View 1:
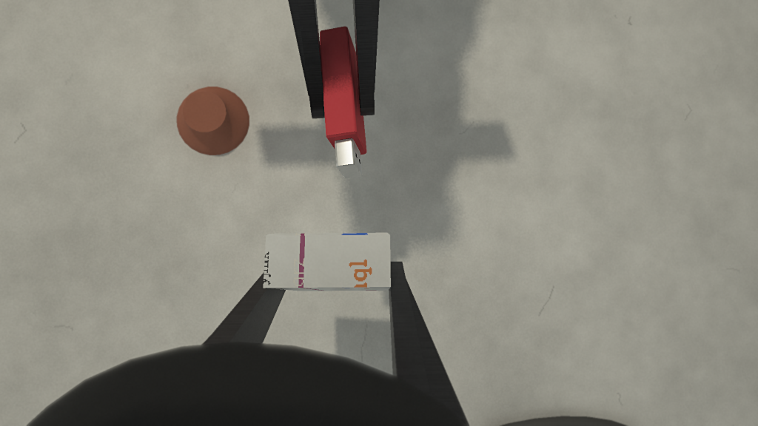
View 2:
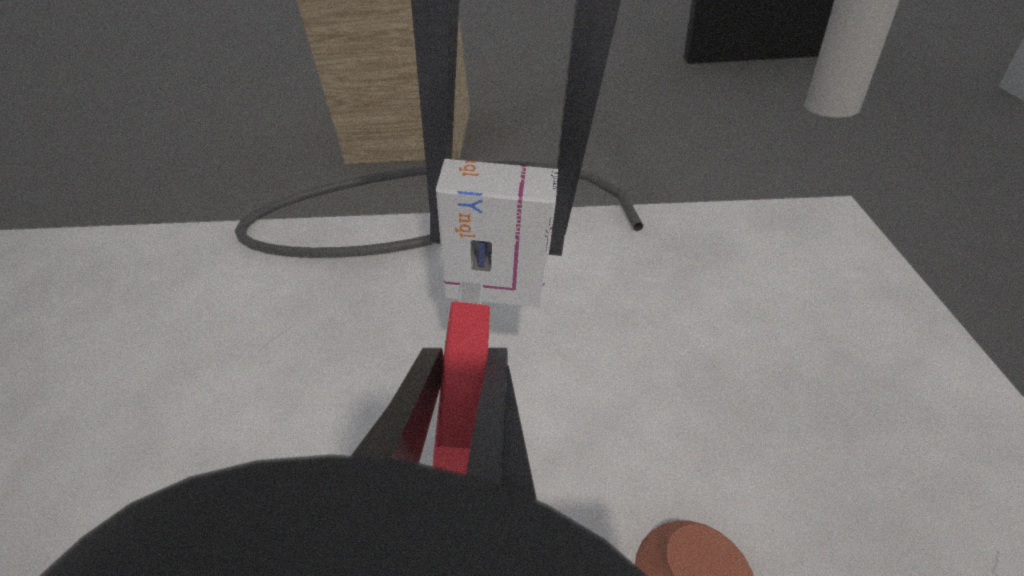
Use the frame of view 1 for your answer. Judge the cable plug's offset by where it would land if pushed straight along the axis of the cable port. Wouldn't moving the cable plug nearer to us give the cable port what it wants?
No
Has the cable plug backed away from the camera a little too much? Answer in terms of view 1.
No
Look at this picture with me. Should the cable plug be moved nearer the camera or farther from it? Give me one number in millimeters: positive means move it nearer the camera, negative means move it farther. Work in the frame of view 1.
-8.2 mm
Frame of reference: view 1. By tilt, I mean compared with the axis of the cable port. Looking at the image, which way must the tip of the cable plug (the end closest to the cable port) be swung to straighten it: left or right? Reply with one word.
left
